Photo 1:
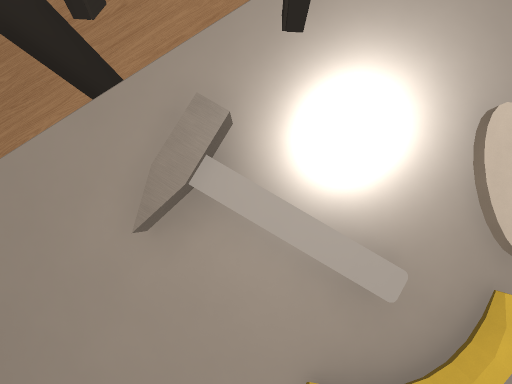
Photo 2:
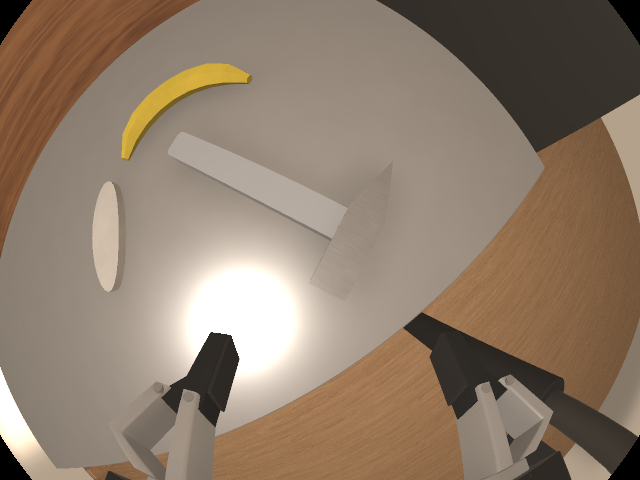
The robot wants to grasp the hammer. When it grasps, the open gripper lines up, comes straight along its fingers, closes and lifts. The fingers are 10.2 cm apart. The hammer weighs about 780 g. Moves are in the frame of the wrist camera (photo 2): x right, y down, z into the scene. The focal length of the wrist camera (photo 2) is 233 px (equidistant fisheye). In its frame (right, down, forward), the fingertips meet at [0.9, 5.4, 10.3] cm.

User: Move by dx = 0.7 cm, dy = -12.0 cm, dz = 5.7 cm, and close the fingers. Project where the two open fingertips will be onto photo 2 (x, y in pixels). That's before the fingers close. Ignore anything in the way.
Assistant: [272, 149] and [408, 154]

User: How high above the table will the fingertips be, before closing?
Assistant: 5.2 cm

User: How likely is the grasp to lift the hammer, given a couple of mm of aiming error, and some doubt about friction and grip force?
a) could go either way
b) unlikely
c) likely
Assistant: b

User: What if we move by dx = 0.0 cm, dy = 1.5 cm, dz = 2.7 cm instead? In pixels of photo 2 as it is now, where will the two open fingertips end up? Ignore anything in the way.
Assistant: [252, 350] and [413, 348]

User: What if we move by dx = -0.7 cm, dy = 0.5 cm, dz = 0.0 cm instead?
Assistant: [225, 353] and [422, 354]
